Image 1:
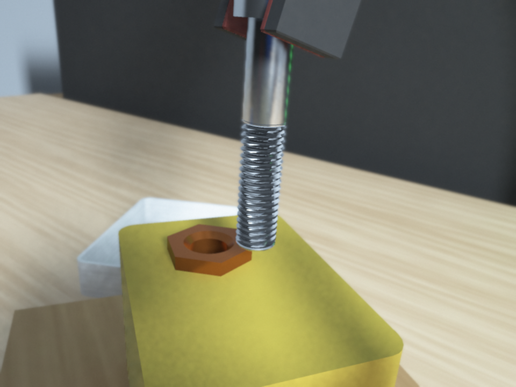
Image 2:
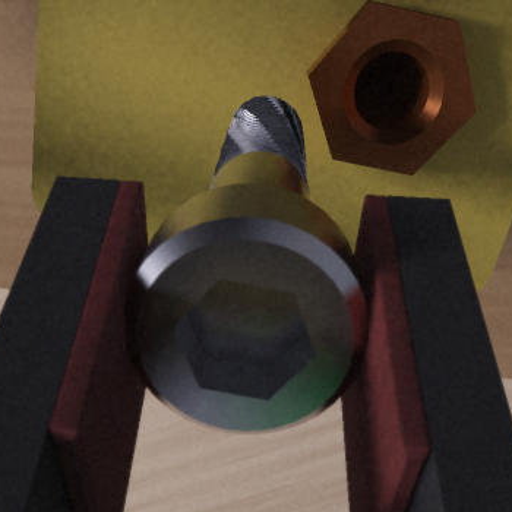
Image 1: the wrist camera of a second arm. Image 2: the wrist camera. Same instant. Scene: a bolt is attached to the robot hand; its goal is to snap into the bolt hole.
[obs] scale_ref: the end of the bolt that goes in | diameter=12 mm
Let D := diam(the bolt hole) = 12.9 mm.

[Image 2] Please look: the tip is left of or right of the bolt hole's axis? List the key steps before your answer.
Tip at (265, 132), bolt hole at (393, 93)
Gap along the axis ≈ 8.6 mm
Pushed straight in, it lands at (266, 121)
Its miss has a component of 126.0 px left
Scale that way ≈ 5.89 px/mm
Offset = 126.0 / 5.89 = 21.4 mm
So: Left
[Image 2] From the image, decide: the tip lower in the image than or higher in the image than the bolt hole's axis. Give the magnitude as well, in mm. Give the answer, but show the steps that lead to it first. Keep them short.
Tip at (265, 132), bolt hole at (393, 93)
Gap along the axis ≈ 8.6 mm
Pushed straight in, it lands at (266, 121)
Its miss has a component of 27.6 px down in the image
Scale that way ≈ 6.13 px/mm
Offset = 27.6 / 6.13 = 4.5 mm
So: 4.5 mm lower
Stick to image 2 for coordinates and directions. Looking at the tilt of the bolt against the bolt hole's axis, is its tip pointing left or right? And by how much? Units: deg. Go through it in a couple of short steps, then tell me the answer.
Tip at (265, 132)
50 mm back along its center line: (254, 245)
If it were straight, that would be at (265, 245)
The difference has a component of 10.7 px left
At about 10.11 px/mm, that's 10.7 / 10.11 = 1.1 mm
Its tail end leans asin(1.1 / 50) = 1° that way, so its tip points right
So: 1° right
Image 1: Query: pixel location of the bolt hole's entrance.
(209, 241)
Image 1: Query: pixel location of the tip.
(255, 242)
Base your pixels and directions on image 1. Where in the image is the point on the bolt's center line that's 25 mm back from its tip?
(261, 160)
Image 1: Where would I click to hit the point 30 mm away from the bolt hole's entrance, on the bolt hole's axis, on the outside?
(210, 154)
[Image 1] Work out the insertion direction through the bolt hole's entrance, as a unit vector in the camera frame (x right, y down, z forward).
[-0.06, 0.93, 0.37]
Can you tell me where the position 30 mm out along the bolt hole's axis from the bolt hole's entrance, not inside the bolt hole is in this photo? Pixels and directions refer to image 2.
(429, 134)
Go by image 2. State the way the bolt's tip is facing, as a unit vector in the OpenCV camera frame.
[0.03, -0.49, 0.87]
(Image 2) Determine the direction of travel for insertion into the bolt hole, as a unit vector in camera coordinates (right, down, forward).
[0.00, -0.49, 0.87]
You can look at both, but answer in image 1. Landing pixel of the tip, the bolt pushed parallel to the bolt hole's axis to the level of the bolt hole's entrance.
(253, 268)
